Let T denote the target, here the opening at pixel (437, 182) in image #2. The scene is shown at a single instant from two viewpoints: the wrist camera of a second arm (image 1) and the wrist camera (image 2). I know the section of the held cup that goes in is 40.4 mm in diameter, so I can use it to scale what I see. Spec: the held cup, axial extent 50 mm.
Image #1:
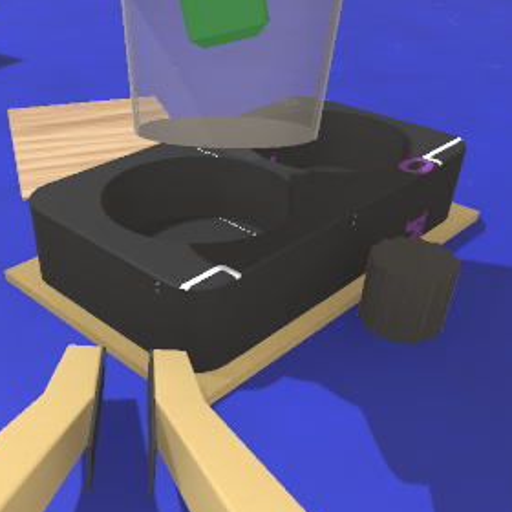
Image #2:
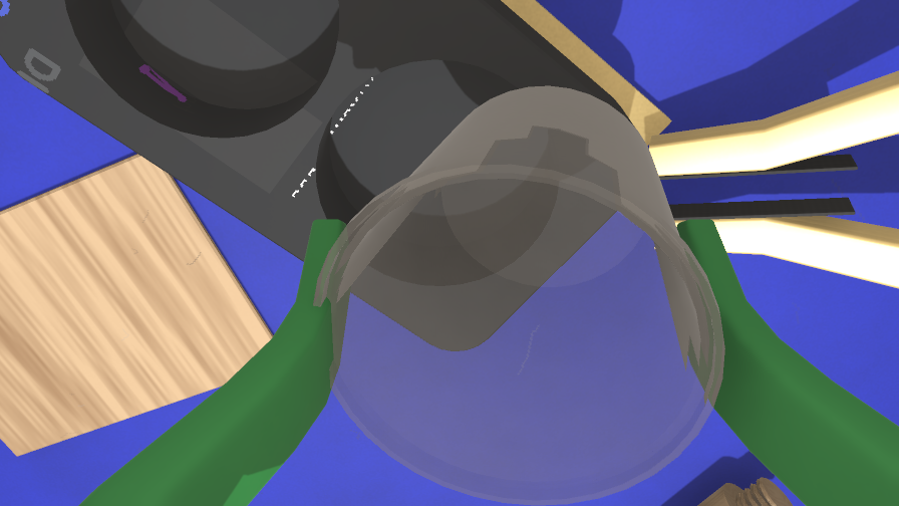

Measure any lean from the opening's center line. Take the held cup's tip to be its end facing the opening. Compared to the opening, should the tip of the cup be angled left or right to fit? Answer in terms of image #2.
Left.
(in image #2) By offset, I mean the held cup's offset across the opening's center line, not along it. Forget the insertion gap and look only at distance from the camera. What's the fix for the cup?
Move it away from the camera.
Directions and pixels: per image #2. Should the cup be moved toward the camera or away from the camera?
away from the camera
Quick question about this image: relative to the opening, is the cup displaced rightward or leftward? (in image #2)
It's displaced rightward.
